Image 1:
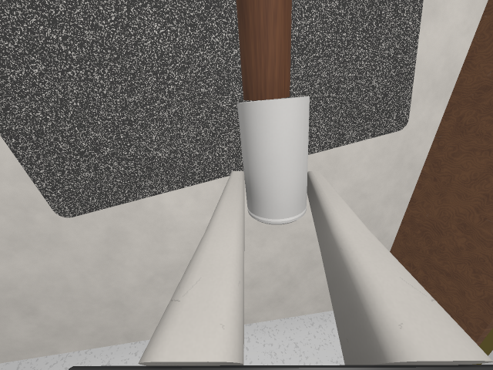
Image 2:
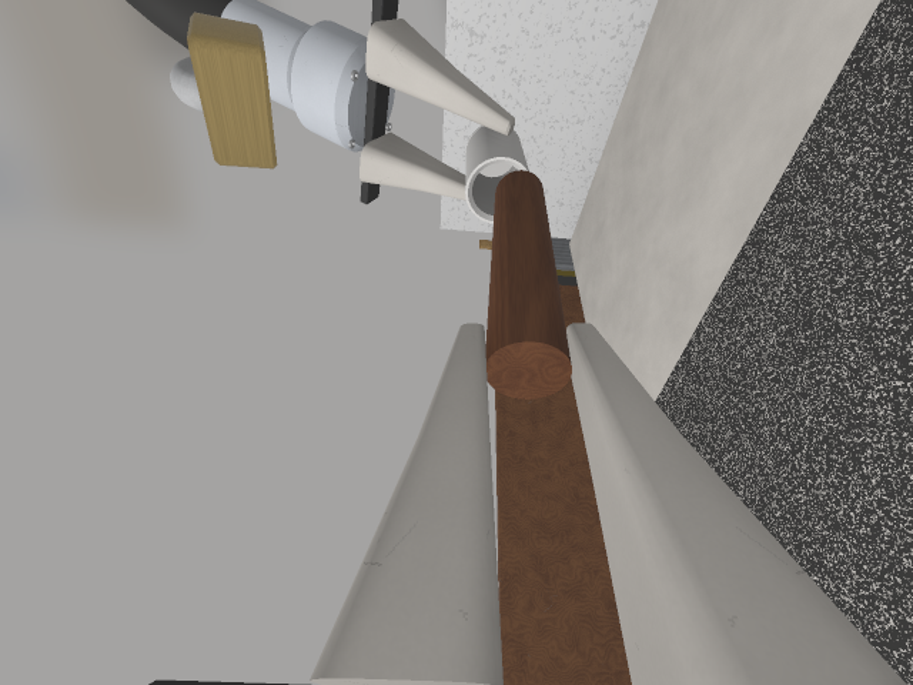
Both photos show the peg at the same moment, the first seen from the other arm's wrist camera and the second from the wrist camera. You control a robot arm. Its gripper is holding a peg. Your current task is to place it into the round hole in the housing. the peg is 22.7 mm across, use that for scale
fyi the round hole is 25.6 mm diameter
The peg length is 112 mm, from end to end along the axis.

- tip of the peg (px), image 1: [266, 97]
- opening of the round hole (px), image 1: [272, 99]
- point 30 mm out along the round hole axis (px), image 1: [269, 17]
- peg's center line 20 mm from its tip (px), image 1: [265, 49]
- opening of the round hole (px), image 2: [498, 192]
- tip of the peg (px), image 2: [519, 194]
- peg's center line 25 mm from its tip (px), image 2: [520, 219]
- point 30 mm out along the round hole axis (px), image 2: [502, 222]
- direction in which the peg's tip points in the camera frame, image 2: [0.10, -0.69, 0.71]
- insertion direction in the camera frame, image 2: [0.02, -0.70, 0.71]
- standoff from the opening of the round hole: 1.0 mm
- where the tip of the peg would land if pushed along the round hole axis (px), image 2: [518, 193]
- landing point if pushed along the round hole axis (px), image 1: [266, 100]

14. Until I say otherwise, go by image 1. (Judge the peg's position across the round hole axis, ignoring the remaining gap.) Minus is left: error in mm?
-2.8 mm

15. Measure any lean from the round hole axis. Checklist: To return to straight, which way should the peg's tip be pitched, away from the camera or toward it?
The tip should be pitched 4° toward the camera.

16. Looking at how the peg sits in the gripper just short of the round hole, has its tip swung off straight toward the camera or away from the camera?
Its tip has swung 4° away from the camera.

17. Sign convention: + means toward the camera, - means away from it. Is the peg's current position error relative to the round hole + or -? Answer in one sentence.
The error is -.

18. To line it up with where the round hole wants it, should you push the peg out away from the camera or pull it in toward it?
Pull in

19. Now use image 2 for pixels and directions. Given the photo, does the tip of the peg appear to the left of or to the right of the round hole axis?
right
